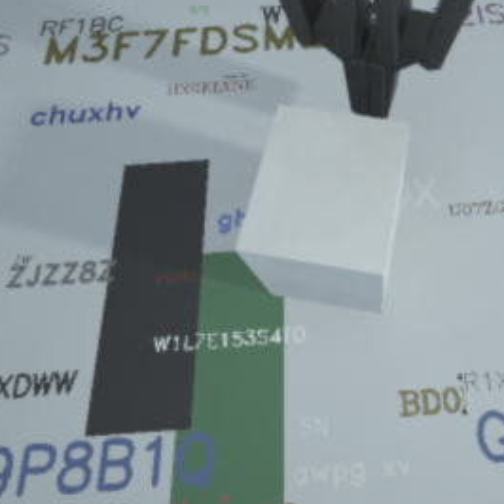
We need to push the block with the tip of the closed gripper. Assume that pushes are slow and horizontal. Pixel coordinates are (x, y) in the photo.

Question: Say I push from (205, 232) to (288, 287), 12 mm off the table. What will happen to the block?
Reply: It slides, and turns counterclockwise by about 45° (seen from above).
